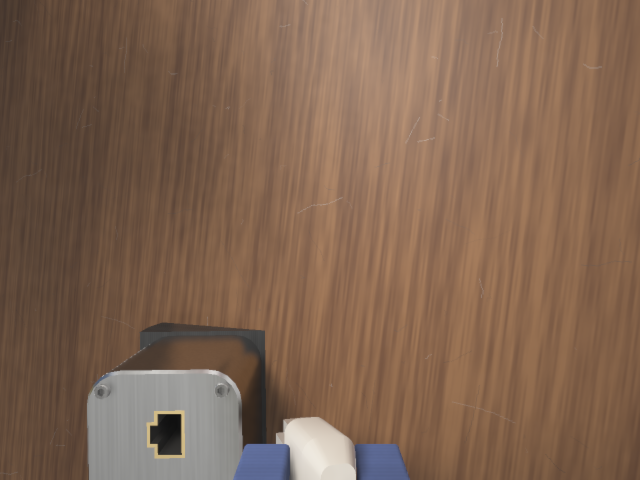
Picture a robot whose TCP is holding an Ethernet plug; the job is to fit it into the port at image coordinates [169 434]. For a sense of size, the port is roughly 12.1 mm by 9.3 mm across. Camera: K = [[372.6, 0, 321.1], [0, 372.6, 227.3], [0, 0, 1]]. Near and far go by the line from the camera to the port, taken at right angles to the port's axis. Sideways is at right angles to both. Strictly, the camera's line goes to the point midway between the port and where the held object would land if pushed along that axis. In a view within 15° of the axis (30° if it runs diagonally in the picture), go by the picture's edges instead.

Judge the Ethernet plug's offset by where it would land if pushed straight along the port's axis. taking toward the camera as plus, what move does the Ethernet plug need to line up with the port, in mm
-15 mm
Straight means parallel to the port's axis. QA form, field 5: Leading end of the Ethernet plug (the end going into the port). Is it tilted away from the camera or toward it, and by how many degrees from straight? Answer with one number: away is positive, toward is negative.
21°
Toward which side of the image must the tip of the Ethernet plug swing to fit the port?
Right
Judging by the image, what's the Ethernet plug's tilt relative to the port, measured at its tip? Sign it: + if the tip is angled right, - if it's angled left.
-8°
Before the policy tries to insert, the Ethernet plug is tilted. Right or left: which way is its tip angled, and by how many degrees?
Left, 8 degrees
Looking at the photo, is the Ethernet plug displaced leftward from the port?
No
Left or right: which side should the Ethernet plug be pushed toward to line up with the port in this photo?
left
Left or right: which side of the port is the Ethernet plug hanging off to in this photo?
right
